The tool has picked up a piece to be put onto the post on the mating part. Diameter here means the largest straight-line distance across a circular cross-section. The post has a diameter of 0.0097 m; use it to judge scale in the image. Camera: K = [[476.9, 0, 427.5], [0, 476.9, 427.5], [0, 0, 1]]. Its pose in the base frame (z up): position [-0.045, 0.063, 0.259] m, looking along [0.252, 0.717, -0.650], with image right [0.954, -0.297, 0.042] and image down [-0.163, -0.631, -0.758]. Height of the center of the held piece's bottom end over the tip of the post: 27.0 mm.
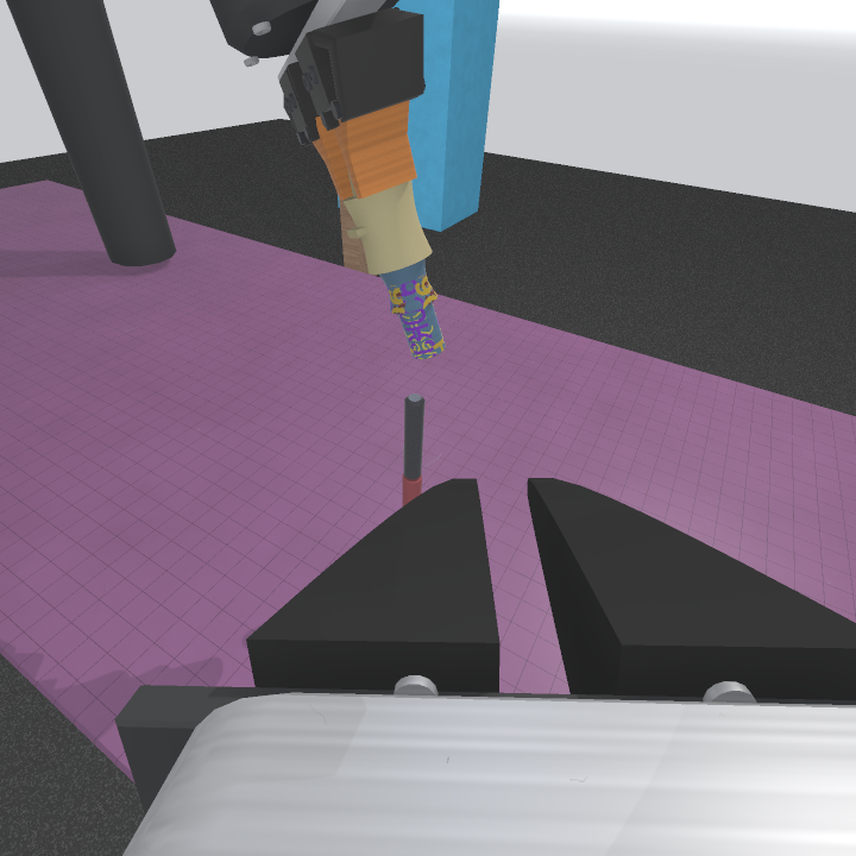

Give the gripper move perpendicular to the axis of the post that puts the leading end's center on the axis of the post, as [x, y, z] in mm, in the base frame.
[-4.7, 3.9, 0.0]
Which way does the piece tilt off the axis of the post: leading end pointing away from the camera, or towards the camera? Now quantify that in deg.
9 degrees towards
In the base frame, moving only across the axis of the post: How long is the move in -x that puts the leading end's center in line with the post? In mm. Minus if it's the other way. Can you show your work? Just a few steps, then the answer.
Move right ≈ -5.7 mm, along [0.95, -0.31, 0.00]
Move away from the camera ≈ 2.3 mm, along [0.31, 0.95, 0.00]
x: -5.7 × 0.95 + 2.3 × 0.31 = -4.7 mm
Answer: 4.7
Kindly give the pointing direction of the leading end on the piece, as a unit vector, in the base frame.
[0.27, -0.24, -0.93]
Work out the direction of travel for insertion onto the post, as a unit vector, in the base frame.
[0.00, 0.00, -1.00]
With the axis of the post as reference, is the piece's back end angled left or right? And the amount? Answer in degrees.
19 degrees left
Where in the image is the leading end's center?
[429, 351]
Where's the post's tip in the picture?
[414, 397]
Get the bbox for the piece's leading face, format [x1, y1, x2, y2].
[412, 343, 445, 359]
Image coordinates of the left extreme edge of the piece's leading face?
[412, 356]
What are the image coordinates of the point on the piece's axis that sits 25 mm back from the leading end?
[411, 296]
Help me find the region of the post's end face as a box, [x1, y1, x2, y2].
[408, 393, 421, 401]
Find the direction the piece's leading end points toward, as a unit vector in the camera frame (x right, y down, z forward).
[0.29, 0.81, 0.50]
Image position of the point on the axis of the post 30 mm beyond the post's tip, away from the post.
[416, 342]
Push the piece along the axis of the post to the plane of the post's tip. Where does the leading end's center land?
[426, 401]
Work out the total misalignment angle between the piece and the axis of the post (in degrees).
21
